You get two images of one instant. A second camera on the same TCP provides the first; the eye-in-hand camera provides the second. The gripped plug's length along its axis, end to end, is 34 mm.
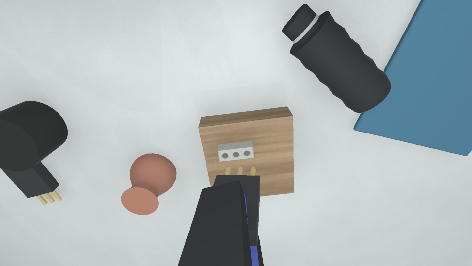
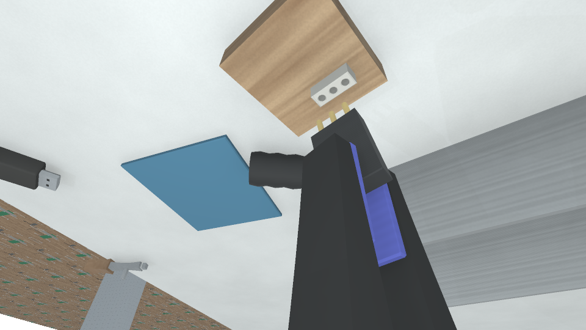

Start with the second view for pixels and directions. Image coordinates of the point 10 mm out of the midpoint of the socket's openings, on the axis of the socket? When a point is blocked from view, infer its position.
x=335, y=107
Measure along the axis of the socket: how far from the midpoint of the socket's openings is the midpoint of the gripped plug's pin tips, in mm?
12 mm
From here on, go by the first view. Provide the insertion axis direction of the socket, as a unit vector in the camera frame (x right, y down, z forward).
[-0.01, -0.46, 0.89]
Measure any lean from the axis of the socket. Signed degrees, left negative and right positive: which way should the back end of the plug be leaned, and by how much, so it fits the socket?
+8°
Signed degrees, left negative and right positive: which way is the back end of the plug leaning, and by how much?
-8°
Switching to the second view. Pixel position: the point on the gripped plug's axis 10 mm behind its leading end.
x=338, y=131
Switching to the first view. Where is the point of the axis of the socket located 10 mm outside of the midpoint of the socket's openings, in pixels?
x=236, y=167
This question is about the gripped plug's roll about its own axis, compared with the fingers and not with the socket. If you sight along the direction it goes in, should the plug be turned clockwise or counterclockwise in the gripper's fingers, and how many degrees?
Counterclockwise, 12 degrees
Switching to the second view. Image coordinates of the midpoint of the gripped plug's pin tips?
x=331, y=113
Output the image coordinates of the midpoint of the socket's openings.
x=333, y=90
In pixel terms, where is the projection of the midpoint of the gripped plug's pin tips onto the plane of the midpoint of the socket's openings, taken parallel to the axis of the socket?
x=329, y=93
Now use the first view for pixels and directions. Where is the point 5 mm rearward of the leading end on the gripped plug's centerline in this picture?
x=239, y=176
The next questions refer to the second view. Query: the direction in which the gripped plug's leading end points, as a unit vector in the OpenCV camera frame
[-0.10, -0.70, 0.70]
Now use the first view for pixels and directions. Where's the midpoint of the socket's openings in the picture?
x=236, y=154
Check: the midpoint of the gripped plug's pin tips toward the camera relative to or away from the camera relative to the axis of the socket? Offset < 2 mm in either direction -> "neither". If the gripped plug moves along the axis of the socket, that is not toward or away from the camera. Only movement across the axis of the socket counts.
neither
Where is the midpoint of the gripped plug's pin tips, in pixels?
x=240, y=169
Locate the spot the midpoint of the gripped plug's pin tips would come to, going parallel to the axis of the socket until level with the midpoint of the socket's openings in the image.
x=239, y=154
